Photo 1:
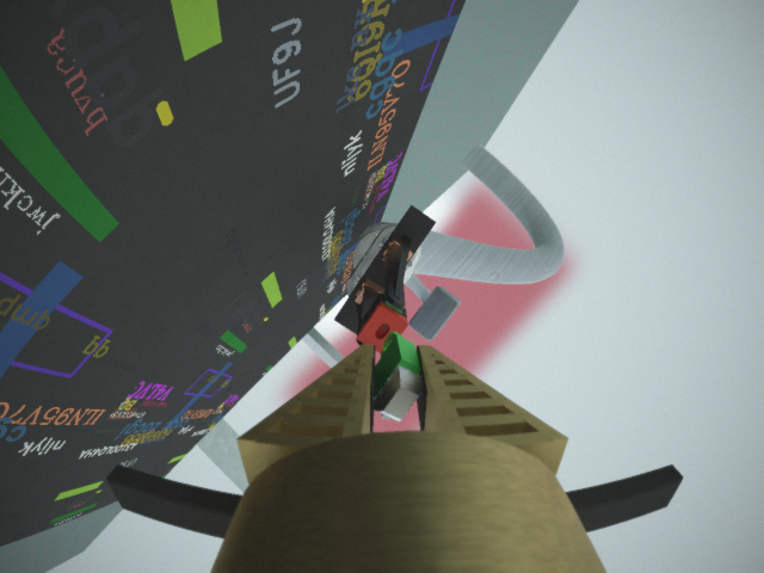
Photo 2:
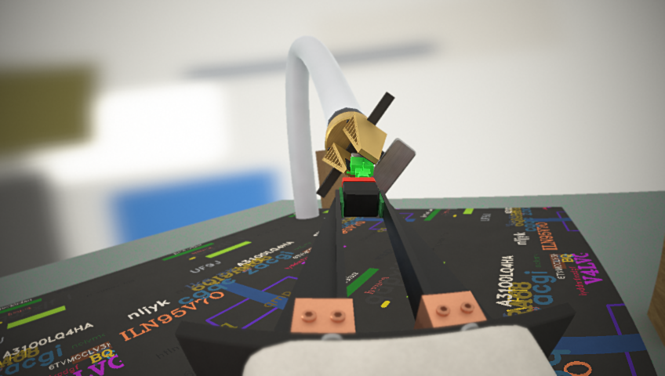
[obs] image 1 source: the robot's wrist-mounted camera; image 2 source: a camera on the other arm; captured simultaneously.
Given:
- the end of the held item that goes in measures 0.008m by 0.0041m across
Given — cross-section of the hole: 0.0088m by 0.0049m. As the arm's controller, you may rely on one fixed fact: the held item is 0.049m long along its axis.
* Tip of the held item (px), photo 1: (390, 339)
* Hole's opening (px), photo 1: (382, 331)
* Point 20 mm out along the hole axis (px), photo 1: (381, 349)
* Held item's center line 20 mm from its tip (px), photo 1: (393, 360)
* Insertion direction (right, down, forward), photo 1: [-0.01, -0.24, 0.97]
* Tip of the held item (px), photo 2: (363, 178)
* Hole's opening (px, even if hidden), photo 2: (357, 189)
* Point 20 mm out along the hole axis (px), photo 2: (355, 179)
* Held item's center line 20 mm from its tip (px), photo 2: (362, 169)
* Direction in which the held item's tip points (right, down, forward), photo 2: [-0.04, 0.40, -0.92]
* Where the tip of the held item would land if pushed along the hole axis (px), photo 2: (367, 189)
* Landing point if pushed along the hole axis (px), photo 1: (389, 322)
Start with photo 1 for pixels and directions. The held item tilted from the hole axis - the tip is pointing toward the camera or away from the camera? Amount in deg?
1 degree away
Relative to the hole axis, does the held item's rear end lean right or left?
Right
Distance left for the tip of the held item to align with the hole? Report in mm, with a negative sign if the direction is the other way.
3.4
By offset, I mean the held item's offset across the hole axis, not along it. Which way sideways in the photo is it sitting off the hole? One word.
right
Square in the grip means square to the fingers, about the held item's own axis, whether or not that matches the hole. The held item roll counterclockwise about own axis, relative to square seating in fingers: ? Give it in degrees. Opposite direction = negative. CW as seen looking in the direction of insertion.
-30
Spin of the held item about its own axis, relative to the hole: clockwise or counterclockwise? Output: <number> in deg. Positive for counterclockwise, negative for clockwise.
3
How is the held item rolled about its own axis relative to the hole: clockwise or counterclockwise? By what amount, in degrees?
3 degrees counterclockwise
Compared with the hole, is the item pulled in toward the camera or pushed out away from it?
Pulled in
